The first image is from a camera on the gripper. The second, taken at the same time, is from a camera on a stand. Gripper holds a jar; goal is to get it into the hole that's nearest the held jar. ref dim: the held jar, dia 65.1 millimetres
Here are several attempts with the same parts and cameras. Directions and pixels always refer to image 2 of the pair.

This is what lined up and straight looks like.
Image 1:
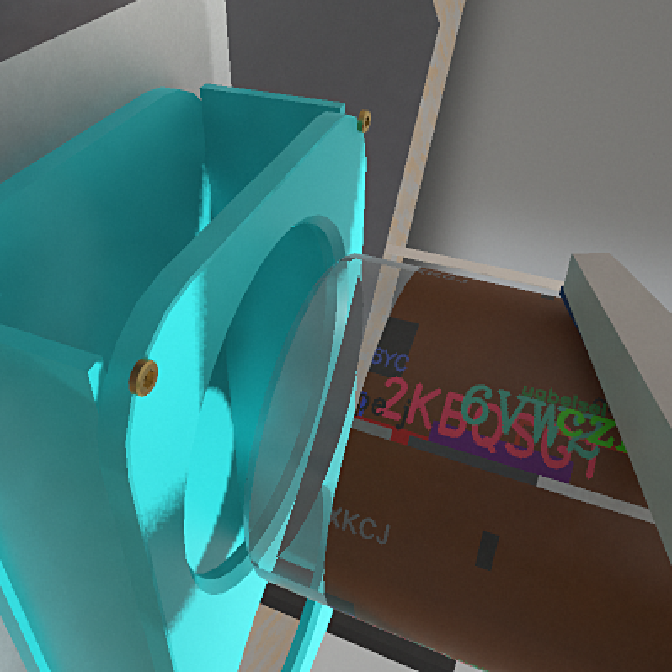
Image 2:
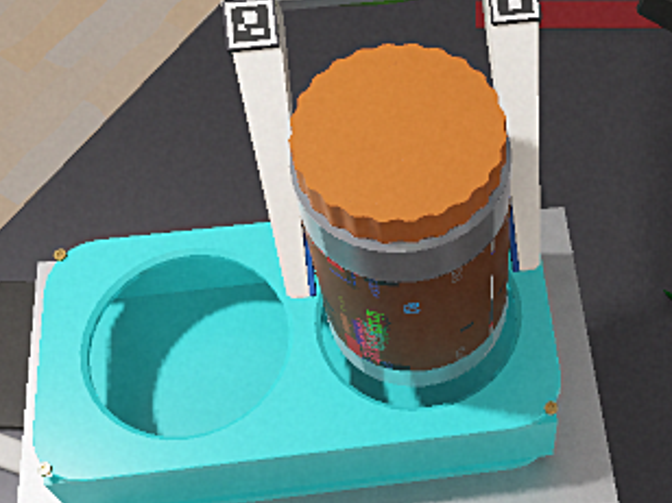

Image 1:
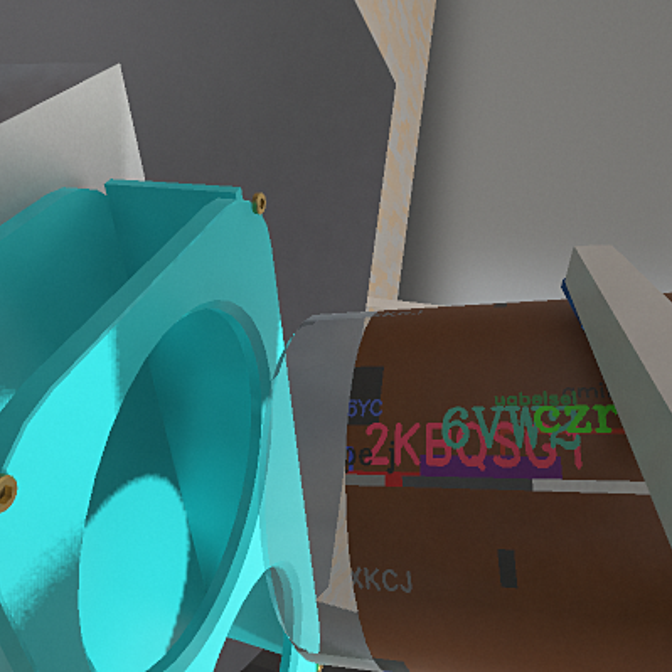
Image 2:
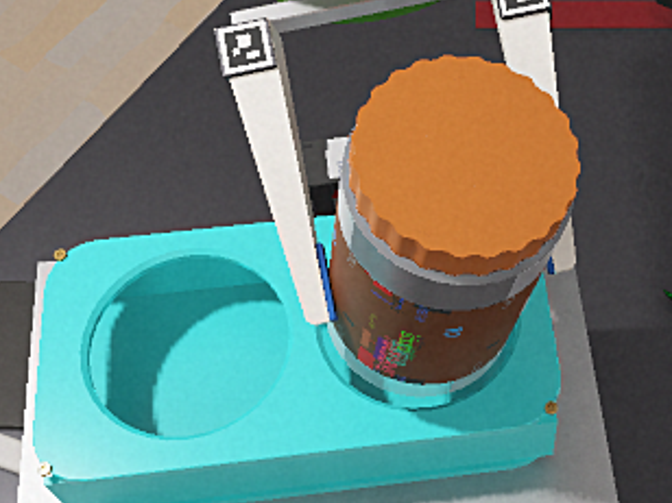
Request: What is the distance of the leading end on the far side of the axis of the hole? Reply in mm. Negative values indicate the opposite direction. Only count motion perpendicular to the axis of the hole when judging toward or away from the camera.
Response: -9
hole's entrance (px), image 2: (418, 313)
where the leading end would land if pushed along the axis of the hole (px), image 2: (421, 336)

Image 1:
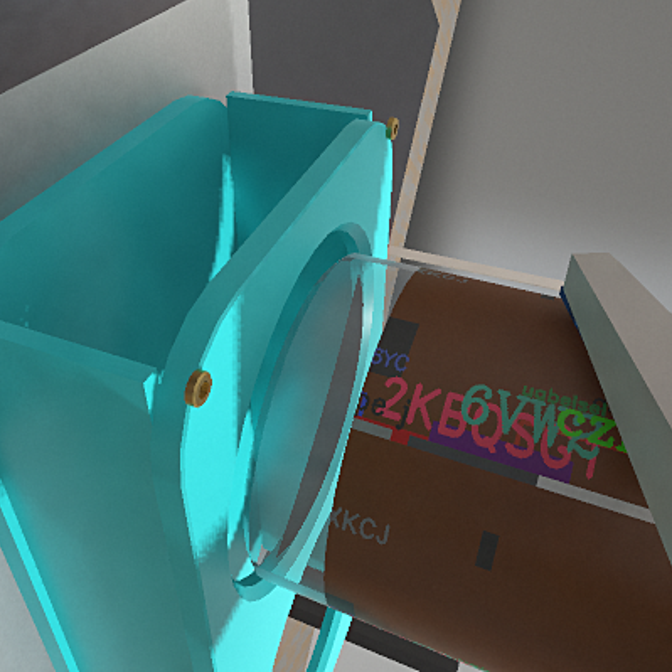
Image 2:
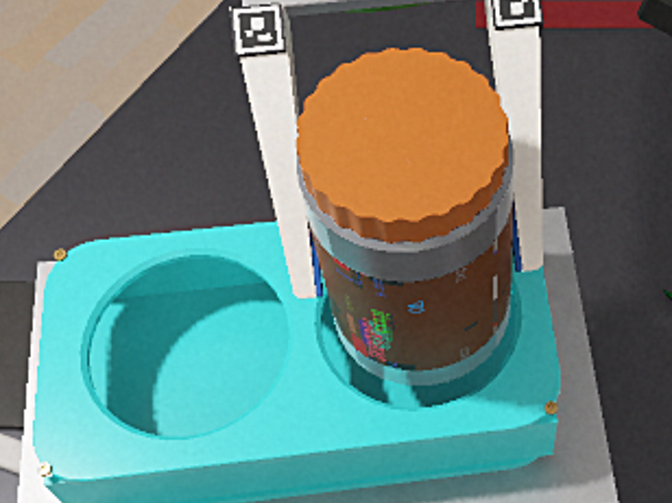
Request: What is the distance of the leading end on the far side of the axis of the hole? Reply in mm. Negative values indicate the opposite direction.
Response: +2
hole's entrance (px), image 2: (418, 313)
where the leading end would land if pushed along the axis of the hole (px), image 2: (422, 306)

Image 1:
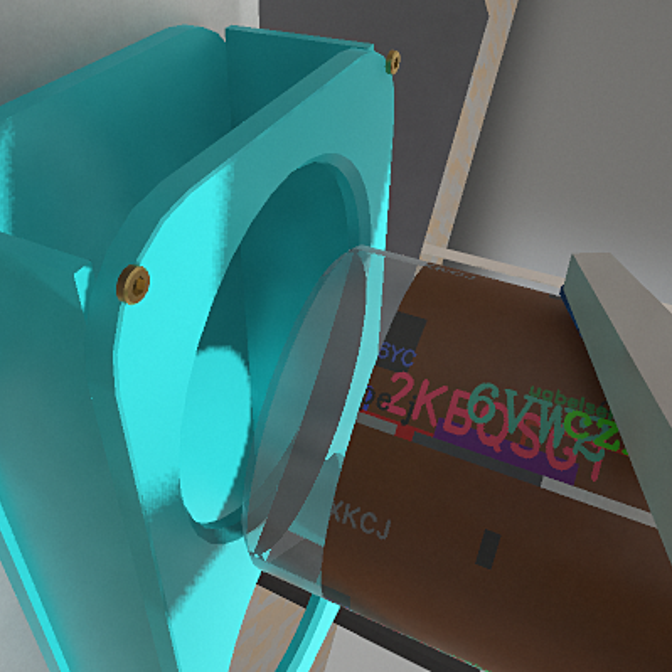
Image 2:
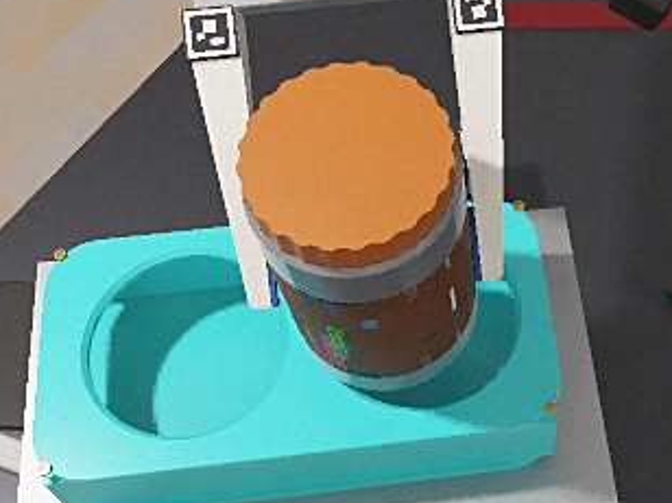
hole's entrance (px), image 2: (418, 313)
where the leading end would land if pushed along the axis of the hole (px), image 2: (389, 313)
